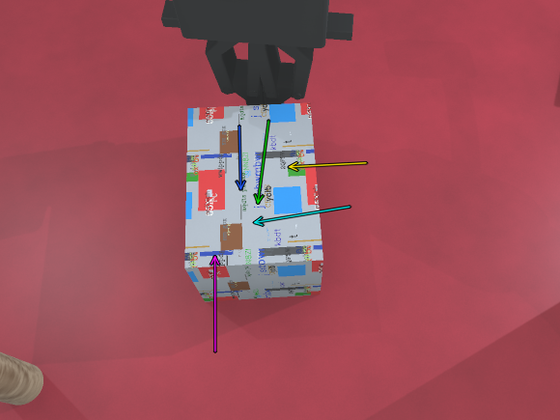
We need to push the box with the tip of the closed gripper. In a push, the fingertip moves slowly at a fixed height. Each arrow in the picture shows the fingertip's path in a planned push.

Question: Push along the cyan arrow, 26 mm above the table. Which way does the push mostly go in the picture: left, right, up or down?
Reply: left

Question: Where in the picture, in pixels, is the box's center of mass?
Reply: (256, 204)

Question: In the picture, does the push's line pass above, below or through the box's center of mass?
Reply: Below it

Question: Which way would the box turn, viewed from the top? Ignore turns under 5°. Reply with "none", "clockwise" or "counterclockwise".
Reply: clockwise
